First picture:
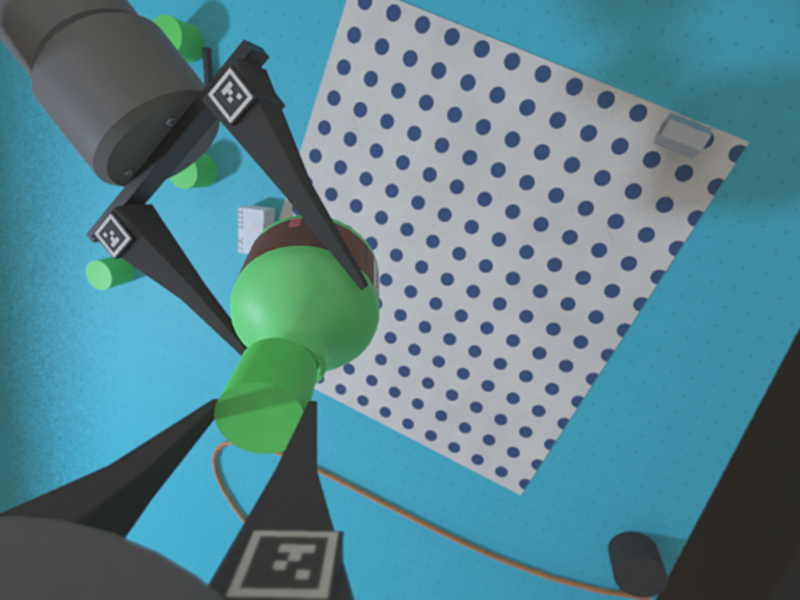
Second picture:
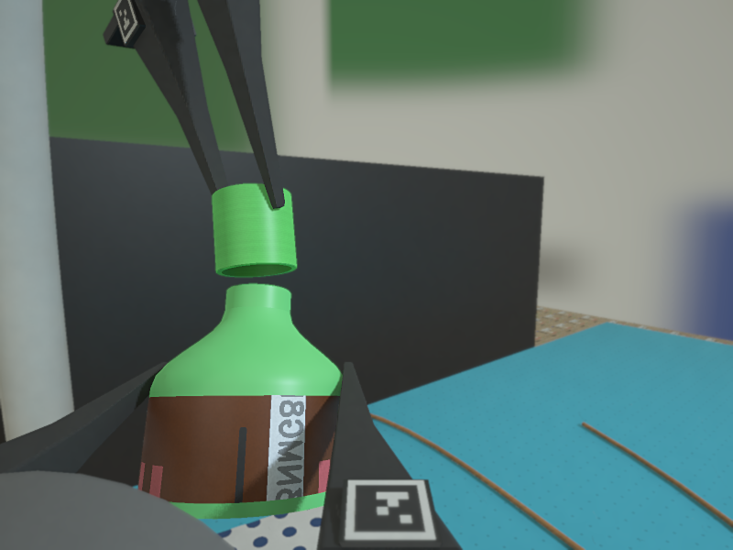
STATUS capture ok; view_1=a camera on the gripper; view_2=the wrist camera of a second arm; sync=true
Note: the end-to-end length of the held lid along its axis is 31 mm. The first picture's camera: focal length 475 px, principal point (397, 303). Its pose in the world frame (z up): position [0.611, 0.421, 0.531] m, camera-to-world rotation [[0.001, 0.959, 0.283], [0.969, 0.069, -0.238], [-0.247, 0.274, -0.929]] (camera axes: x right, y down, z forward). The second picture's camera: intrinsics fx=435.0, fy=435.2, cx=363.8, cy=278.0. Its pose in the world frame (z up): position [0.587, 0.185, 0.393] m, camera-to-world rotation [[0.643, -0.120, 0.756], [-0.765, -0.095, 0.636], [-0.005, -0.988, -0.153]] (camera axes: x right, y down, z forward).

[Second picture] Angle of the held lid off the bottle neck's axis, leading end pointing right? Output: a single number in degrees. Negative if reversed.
7
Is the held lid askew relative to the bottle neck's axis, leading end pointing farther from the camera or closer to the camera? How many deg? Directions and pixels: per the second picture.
Farther, 7°
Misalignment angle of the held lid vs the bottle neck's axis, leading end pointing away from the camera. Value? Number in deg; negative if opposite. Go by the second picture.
7
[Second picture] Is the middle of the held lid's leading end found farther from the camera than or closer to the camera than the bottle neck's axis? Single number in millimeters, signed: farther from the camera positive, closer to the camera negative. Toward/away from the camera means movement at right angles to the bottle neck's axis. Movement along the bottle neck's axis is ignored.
-7.1
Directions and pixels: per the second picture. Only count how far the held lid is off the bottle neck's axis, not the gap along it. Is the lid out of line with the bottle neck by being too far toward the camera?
Yes
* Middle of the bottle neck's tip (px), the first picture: (295, 368)
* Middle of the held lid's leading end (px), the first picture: (278, 370)
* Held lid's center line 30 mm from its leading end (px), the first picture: (260, 418)
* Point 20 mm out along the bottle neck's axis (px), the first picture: (288, 402)
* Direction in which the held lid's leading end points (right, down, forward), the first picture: [-0.01, -0.43, 0.90]
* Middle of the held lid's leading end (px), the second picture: (257, 270)
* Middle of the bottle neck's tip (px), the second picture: (259, 291)
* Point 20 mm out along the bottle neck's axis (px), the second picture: (262, 246)
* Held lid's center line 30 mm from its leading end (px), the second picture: (252, 199)
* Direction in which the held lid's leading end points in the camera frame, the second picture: [0.10, 0.99, -0.13]
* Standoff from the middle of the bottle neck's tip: 6.9 mm
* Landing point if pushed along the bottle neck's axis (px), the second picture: (256, 287)
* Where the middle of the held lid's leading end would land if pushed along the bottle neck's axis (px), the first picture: (281, 359)
